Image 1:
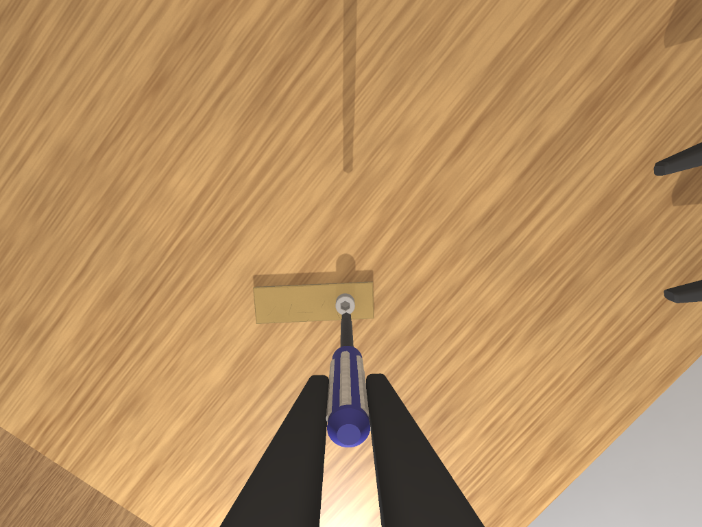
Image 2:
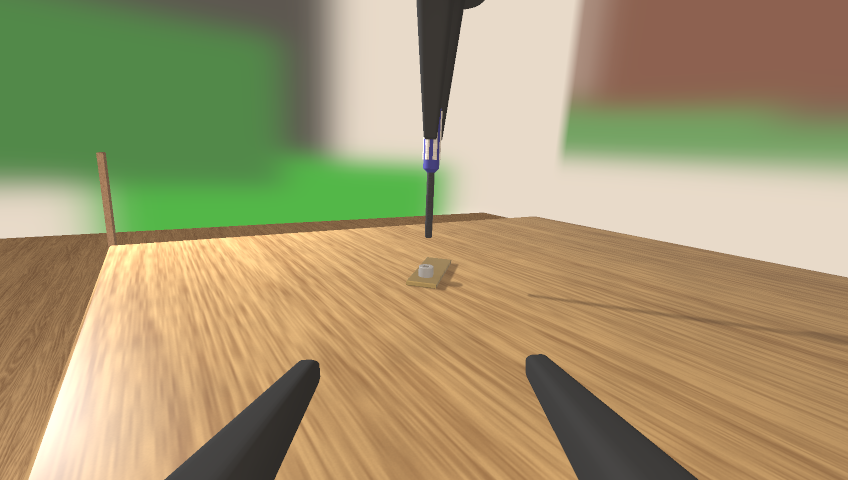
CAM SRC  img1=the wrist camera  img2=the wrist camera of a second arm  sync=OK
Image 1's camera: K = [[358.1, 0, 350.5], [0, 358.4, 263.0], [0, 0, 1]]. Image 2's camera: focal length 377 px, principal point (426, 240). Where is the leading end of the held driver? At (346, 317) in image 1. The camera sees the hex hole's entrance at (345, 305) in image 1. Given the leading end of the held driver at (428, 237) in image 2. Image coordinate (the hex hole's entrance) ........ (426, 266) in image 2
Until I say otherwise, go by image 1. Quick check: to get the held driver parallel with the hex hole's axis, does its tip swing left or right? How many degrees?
0°
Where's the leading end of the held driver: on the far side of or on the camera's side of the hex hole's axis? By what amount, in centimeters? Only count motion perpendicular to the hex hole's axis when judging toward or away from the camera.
camera's side, 0.04 cm
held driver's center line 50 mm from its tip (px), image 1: (347, 354)
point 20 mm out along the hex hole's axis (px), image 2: (427, 243)
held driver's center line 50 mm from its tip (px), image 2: (430, 176)
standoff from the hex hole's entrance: 2.50 cm
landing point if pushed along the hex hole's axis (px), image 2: (426, 266)
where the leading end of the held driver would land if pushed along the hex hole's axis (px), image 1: (346, 305)
